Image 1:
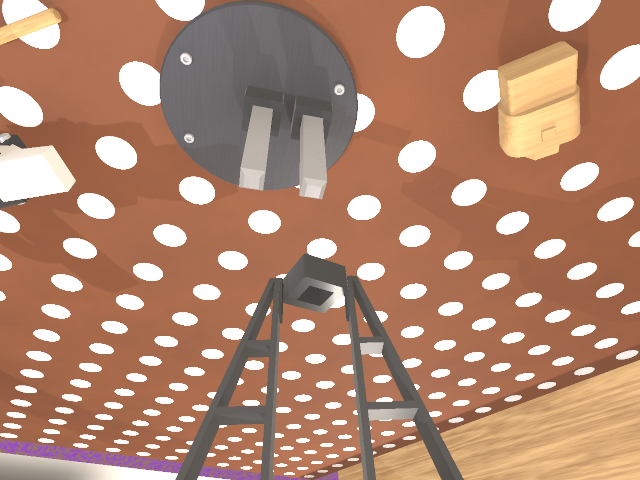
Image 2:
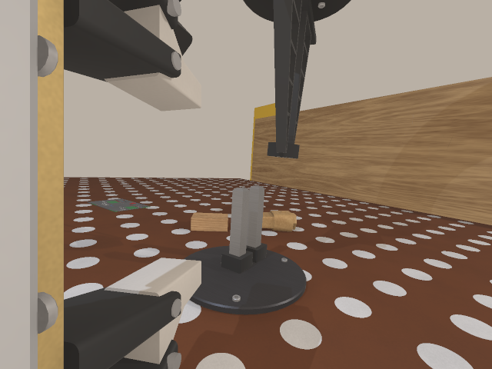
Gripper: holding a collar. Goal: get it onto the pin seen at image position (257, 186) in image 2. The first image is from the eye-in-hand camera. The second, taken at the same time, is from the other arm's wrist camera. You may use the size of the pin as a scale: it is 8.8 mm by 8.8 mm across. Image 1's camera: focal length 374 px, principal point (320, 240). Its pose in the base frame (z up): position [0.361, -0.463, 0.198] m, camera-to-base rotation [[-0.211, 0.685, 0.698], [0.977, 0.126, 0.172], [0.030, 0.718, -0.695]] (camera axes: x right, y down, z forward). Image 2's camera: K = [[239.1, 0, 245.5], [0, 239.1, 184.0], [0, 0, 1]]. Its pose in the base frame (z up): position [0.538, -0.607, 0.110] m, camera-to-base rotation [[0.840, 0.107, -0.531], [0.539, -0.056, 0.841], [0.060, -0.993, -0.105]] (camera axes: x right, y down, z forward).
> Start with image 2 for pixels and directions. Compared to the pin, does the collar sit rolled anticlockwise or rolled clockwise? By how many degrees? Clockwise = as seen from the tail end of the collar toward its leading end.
18° clockwise
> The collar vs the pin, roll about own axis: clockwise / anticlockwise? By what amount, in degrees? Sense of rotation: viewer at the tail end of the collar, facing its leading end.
18° clockwise
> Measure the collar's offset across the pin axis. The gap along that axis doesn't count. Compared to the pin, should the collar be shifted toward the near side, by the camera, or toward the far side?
Toward the far side, 5 mm.
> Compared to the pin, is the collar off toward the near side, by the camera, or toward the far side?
Toward the near side, 5 mm.
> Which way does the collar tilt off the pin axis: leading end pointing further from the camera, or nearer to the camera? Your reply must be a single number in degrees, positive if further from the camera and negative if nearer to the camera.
-1
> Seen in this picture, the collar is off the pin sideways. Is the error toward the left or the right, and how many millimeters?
Toward the right, 18 mm
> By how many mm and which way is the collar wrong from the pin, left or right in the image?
18 mm right
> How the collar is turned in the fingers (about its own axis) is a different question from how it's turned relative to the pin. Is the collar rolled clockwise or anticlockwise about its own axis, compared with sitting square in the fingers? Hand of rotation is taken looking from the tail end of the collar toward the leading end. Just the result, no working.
Clockwise
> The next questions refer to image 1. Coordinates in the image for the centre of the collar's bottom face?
(314, 272)
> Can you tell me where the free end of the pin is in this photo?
(313, 191)
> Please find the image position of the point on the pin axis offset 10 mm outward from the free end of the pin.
(313, 209)
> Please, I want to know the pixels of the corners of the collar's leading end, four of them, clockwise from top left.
(304, 252), (346, 266), (322, 290), (282, 279)
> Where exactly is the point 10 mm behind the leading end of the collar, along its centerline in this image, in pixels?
(315, 296)
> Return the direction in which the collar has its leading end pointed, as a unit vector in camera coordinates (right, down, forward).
[-0.05, -0.74, 0.67]
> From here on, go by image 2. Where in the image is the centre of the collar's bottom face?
(282, 157)
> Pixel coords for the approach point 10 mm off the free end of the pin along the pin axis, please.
(258, 173)
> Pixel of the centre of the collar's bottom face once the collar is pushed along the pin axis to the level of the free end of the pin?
(280, 188)
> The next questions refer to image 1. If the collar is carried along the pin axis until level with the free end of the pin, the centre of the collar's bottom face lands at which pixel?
(312, 227)
